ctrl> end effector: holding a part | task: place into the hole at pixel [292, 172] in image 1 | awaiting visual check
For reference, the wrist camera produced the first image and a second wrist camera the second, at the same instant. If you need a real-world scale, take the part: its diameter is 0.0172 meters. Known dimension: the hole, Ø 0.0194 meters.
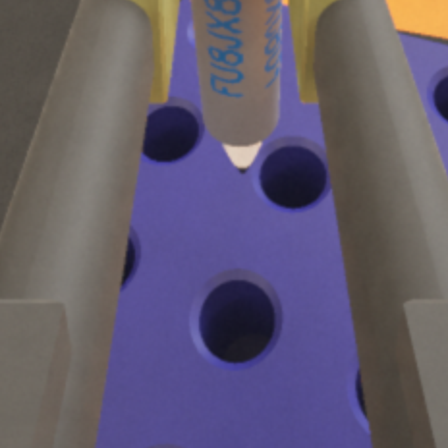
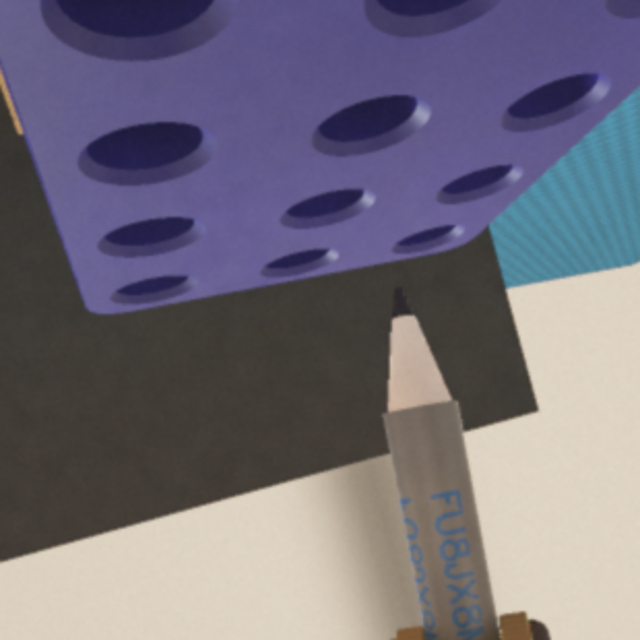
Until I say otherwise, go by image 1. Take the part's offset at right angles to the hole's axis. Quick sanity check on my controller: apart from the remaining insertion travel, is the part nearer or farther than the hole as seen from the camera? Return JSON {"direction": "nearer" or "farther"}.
{"direction": "nearer"}
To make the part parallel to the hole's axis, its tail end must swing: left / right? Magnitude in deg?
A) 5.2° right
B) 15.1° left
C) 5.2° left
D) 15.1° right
C
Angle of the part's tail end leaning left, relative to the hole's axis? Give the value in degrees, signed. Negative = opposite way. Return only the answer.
-5.2
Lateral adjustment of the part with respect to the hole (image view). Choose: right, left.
Right
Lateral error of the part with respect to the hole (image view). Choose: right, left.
Left
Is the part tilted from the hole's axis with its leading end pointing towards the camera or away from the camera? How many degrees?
away, 0.7°
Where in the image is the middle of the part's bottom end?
(242, 171)
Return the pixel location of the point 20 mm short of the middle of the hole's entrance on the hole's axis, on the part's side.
(287, 136)
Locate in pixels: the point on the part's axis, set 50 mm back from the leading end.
(238, 51)
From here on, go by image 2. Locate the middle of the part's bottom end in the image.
(397, 288)
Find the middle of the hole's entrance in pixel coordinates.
(328, 209)
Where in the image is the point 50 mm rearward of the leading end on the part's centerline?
(438, 506)
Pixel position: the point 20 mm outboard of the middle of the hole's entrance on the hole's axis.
(351, 291)
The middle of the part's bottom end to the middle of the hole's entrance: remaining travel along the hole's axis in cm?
2.5 cm
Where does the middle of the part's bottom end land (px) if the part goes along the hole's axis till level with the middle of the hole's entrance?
(367, 179)
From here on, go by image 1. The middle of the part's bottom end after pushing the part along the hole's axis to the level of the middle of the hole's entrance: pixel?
(252, 214)
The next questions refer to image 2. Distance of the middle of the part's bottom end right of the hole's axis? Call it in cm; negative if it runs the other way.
1.1
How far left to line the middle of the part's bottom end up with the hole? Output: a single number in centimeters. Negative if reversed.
1.1
